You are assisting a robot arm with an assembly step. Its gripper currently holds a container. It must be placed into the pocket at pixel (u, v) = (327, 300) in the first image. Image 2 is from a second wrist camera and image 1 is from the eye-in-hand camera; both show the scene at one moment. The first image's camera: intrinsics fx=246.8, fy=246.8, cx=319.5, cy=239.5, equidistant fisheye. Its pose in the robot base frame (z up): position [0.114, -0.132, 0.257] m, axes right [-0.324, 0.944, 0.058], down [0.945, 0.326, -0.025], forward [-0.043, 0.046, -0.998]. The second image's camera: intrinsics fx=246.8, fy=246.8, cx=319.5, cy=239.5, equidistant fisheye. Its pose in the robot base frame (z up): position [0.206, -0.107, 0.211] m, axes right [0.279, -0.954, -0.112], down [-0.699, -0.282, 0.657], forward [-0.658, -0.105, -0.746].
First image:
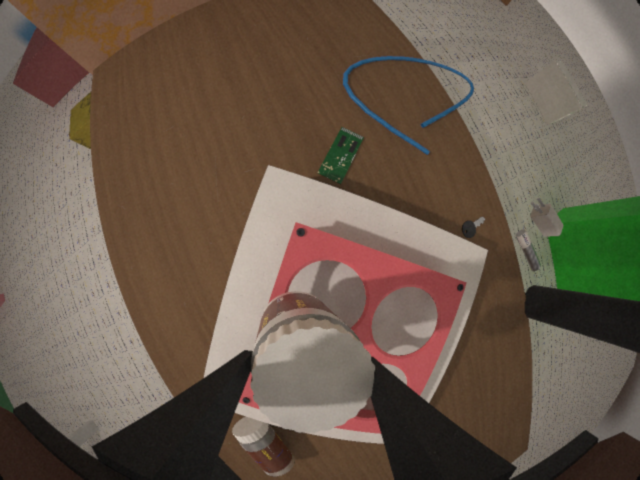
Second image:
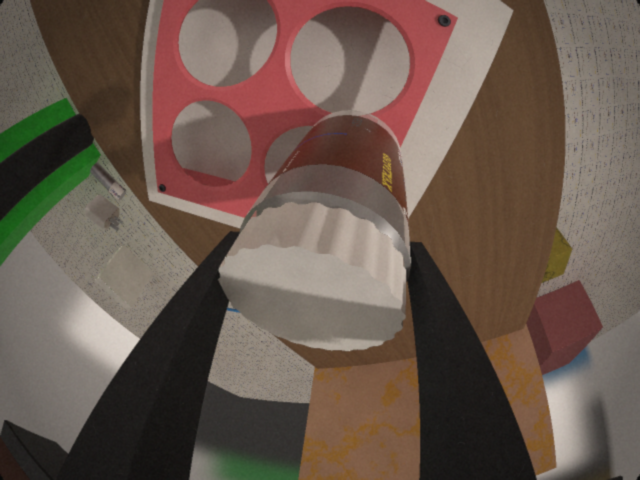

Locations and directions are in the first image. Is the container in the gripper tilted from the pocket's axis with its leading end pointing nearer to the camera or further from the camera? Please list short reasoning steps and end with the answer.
If it were straight, the container would be seen about 18° from end-on
It's seen about 16° from end-on
Its tail end leans 18 - 16 = 2° nearer to the camera, so its leading end points further from the camera
Answer: further

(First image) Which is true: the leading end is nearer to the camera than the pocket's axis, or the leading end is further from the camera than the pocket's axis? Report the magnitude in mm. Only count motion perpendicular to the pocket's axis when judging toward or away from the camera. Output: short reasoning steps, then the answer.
The first image: leading end at (296, 325), pocket at (327, 300)
The second image: leading end at (352, 155), pocket at (311, 175)
Let g be the gap along the axis, d the offset away from the first image's camera, and s the offset to the right in the first image
s ≈ -22.4 mm
In the first image it looks 7.7 mm out along the axis: 0.23 g + 0.93 d + 0.28 s = 7.7
In the second image it looks -14.8 mm out along the axis: 0.46 g - 0.81 d + 0.37 s = -14.8
Solving: g = 8.6 mm, d = 12.9 mm
Answer: further, 12.9 mm

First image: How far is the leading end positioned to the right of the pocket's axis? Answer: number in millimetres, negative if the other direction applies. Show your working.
Leading end at (296, 325), pocket at (327, 300)
Gap along the axis ≈ 8.3 mm
Pushed straight in, it lands at (296, 321)
Its miss has a component of 33.0 px to the left
Scale that way ≈ 1.47 px/mm
Offset = 33.0 / 1.47 = 22.4 mm
Answer: -22.4
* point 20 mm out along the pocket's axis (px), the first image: (330, 307)
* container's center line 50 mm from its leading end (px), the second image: (333, 222)
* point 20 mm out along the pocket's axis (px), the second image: (306, 193)
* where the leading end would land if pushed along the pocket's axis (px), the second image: (352, 149)

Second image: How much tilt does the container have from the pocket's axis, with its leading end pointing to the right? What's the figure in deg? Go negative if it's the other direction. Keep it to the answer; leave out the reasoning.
6

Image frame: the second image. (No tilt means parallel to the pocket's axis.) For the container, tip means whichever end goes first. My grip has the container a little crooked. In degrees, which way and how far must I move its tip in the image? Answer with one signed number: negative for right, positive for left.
6°
